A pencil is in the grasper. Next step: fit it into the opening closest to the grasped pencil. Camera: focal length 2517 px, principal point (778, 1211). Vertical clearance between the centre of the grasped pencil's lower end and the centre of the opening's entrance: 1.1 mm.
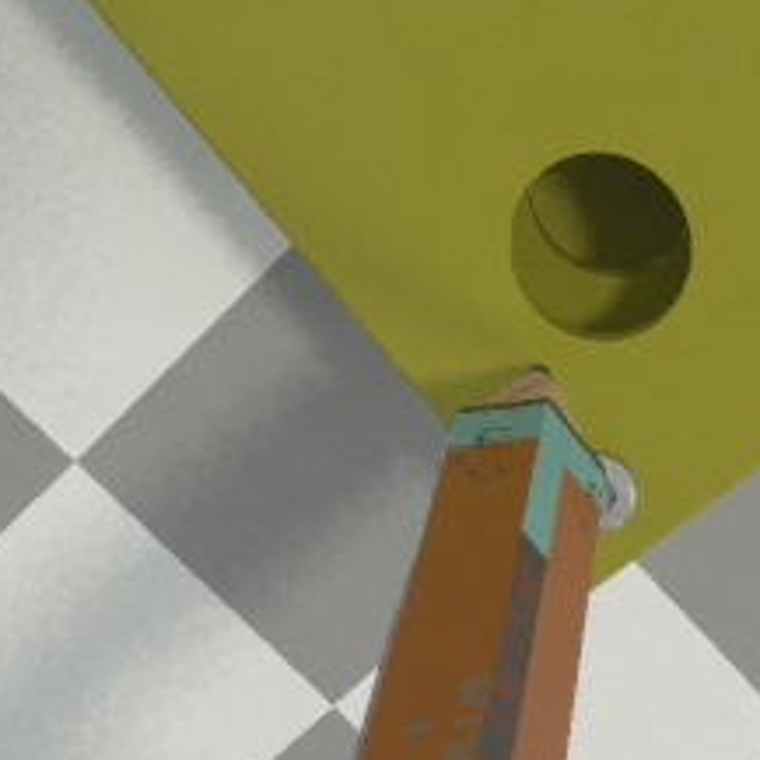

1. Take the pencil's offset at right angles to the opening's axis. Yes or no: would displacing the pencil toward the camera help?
Yes
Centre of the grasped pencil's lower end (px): (540, 371)
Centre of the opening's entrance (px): (600, 248)
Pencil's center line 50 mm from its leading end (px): (467, 713)
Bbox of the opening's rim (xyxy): [509, 152, 692, 341]
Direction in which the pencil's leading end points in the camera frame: [-0.01, -0.60, 0.80]
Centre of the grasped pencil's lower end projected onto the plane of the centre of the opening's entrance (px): (542, 366)
